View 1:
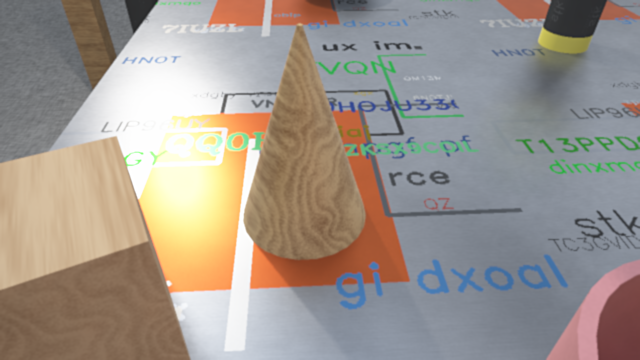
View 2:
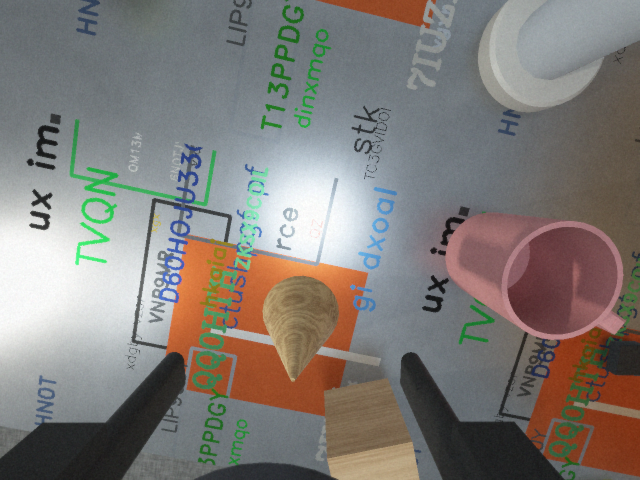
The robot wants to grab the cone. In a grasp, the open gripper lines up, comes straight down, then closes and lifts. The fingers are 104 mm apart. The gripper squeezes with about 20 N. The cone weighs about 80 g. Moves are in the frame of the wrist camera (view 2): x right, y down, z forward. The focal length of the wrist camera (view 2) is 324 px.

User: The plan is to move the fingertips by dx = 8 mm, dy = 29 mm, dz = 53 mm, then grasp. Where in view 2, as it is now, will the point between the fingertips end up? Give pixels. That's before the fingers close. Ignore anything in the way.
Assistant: [312, 381]

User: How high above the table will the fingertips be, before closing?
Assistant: 84 mm

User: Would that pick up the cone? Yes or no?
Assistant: No
